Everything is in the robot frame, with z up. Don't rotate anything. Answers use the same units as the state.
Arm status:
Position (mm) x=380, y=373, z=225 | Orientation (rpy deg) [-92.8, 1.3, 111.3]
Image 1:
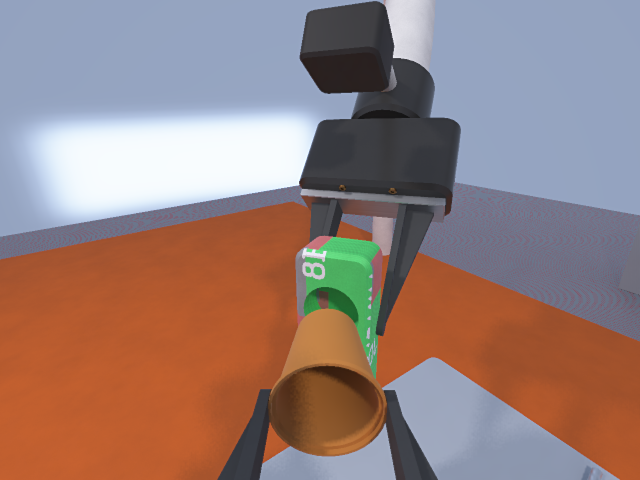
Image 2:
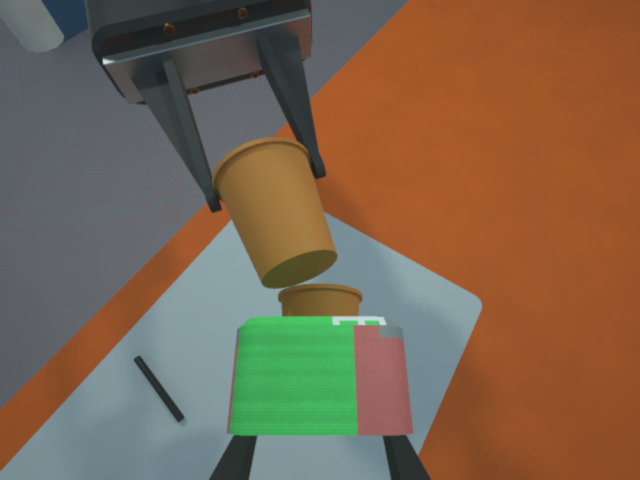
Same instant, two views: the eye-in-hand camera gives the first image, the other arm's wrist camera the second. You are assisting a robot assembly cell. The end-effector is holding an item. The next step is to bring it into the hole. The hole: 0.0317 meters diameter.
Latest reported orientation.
[-92.8, 1.3, 111.3]
